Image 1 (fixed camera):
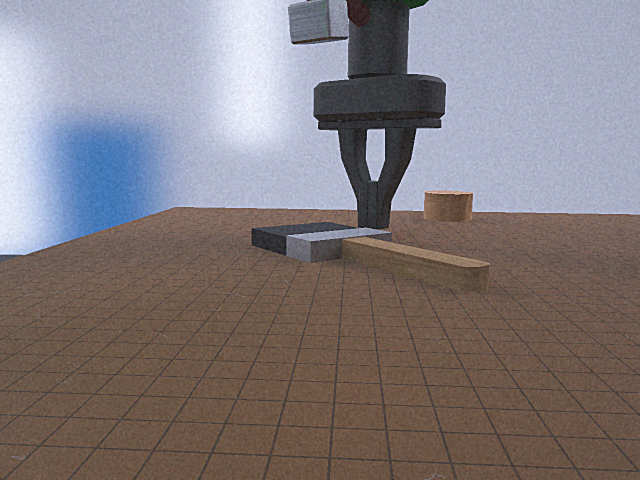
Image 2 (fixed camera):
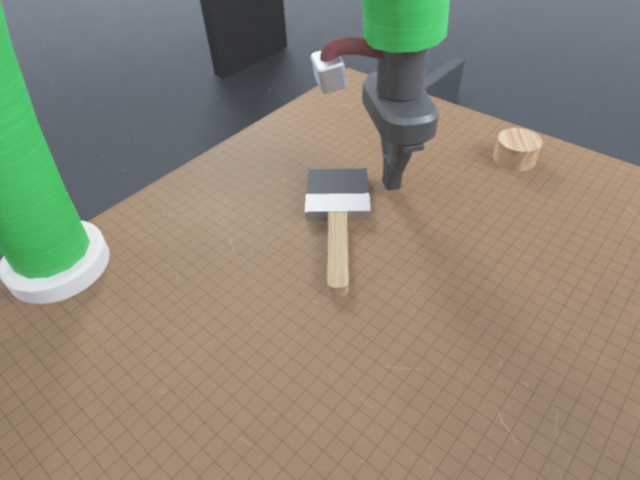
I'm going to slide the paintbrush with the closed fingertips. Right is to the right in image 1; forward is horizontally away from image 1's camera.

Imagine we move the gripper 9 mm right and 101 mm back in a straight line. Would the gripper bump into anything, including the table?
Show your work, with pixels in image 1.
Path of the gripper's tip: [373, 227] to [405, 252]
Height above the table: 9 mm to 9 mm
After 30 mm, a finger hits the paintbrush at [364, 228].
Answer: Yes
